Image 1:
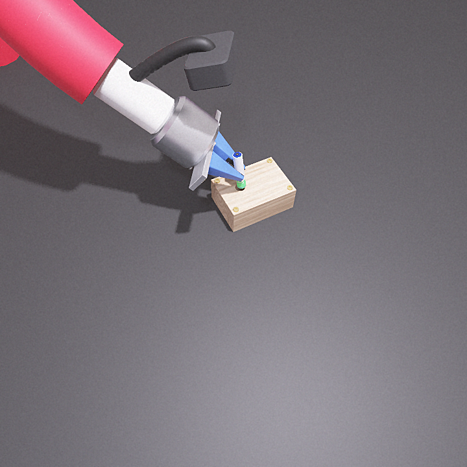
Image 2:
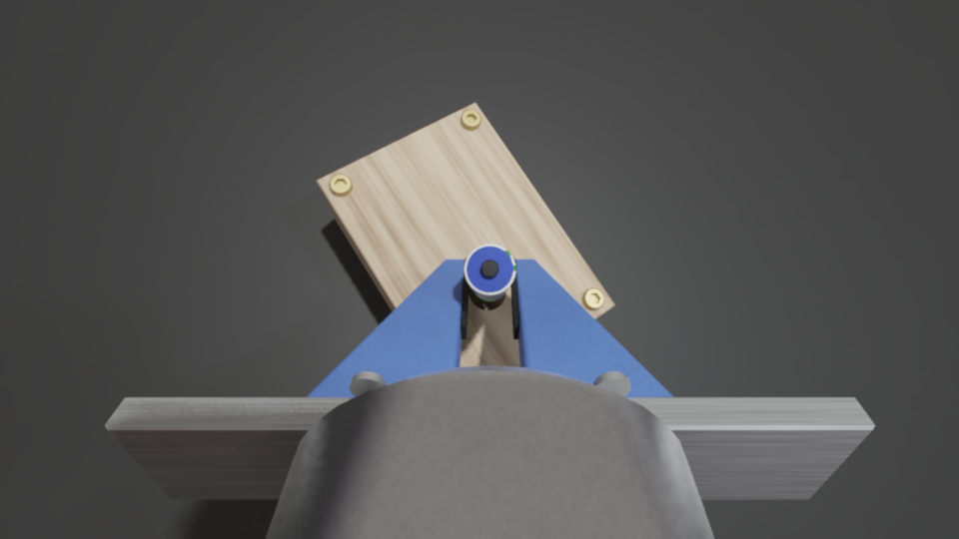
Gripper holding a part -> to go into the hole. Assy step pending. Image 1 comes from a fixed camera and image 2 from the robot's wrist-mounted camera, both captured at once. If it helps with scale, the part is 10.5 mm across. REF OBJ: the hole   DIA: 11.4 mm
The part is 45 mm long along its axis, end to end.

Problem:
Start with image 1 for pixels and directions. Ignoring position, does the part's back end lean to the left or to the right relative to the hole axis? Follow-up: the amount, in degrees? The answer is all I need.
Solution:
Left, 8°

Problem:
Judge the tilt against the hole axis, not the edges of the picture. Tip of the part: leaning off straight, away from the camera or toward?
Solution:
Toward

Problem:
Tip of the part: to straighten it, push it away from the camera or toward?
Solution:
Away
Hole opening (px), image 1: (240, 187)
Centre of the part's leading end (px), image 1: (241, 185)
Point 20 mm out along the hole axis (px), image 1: (240, 175)
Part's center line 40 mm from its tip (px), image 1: (237, 157)
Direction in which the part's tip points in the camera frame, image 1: [0.12, 0.69, 0.71]
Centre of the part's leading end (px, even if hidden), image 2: (489, 283)
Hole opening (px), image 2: (487, 291)
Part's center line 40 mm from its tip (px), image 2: (489, 271)
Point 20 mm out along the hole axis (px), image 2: (498, 276)
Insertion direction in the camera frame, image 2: [-0.15, 0.24, 0.96]
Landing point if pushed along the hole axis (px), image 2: (488, 286)
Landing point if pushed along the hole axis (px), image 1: (241, 187)

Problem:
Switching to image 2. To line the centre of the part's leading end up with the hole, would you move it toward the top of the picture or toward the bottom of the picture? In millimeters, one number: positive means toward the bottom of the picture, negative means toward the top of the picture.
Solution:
2

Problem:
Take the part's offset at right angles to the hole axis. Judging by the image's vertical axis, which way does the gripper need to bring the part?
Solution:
Down
